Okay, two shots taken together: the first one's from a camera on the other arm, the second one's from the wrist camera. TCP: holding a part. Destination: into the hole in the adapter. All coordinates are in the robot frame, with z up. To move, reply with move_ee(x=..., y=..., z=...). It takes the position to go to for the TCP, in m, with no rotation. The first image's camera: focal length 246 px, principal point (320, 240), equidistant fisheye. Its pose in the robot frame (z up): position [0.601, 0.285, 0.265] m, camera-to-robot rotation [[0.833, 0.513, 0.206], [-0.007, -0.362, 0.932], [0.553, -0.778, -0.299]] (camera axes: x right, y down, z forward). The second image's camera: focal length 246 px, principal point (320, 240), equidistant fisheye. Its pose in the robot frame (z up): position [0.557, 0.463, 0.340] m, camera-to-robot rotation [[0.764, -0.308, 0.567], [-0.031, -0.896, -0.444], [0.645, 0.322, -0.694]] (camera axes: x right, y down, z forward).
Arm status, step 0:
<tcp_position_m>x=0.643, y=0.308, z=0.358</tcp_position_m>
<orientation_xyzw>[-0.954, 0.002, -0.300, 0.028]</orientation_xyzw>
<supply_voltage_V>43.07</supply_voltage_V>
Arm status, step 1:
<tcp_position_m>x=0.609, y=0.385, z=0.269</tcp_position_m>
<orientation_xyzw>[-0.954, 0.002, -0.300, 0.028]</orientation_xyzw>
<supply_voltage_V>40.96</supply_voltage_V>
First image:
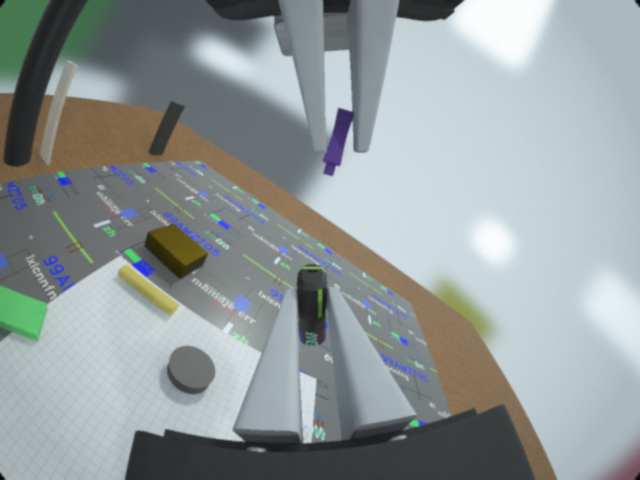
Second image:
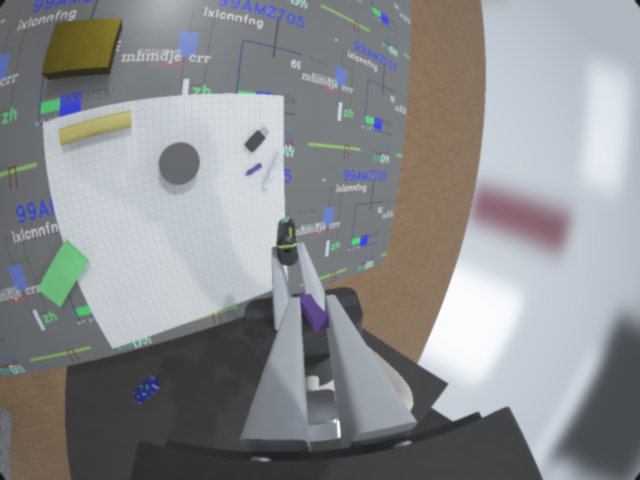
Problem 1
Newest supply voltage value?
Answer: 40.96 V

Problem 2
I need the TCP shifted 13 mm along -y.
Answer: move_ee(x=0.609, y=0.372, z=0.269)

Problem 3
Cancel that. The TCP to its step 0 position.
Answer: move_ee(x=0.643, y=0.308, z=0.358)
